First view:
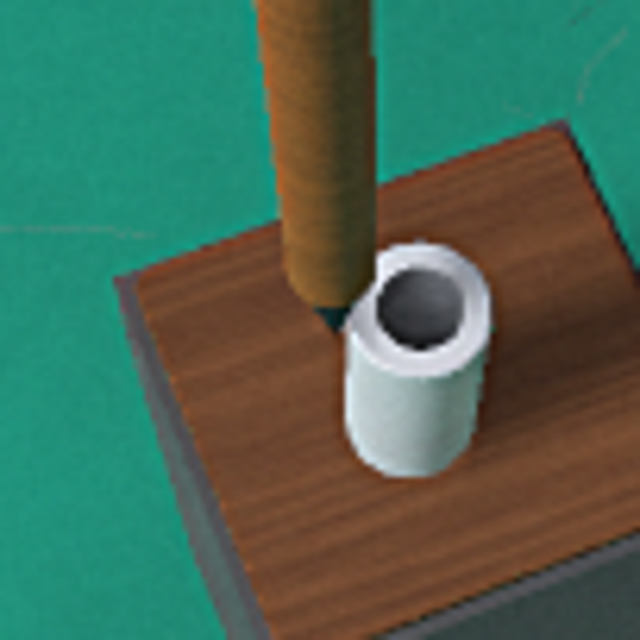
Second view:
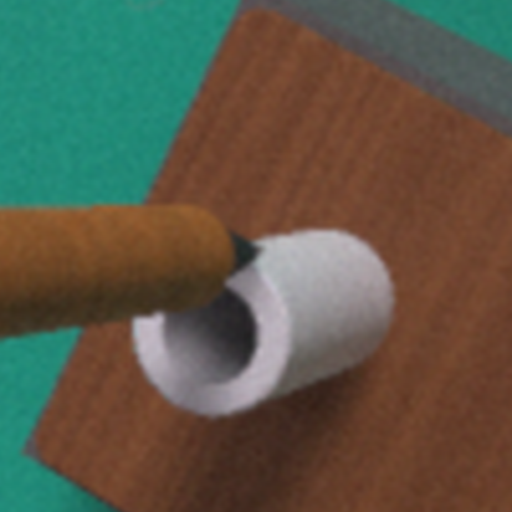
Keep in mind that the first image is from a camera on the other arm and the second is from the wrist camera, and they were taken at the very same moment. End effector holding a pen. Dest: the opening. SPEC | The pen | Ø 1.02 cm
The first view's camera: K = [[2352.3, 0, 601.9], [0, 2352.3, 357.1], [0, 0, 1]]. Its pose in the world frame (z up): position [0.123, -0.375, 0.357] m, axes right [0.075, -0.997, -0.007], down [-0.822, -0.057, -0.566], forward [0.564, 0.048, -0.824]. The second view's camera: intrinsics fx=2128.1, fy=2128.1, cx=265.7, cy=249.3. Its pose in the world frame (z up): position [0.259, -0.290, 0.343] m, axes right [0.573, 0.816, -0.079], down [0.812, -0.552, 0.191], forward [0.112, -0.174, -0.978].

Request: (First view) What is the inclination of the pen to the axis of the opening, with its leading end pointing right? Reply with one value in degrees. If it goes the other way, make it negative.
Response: 1
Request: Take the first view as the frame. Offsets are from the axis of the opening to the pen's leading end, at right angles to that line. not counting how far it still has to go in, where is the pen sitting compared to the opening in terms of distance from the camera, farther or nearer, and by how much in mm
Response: nearer, 3.7 mm
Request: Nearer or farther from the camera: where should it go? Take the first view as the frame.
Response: farther
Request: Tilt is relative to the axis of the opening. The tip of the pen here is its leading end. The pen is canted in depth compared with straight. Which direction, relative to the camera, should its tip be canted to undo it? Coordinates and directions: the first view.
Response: Toward the camera
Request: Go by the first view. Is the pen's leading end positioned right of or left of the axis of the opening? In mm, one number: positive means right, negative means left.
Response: -10.0
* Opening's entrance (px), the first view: [420, 308]
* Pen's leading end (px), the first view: [336, 331]
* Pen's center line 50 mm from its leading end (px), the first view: [326, 170]
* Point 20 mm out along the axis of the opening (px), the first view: [426, 245]
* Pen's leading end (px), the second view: [259, 250]
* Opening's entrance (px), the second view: [209, 333]
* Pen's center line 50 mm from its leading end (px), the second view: [65, 267]
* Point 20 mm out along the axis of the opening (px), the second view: [139, 354]
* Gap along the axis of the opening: 0.2 mm
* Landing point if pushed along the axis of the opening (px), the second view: [260, 250]
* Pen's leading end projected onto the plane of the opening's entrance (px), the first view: [336, 332]
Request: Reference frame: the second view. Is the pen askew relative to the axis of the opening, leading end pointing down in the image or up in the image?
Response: Down
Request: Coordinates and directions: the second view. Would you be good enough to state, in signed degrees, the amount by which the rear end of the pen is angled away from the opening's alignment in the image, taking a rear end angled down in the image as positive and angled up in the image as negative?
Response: -2°
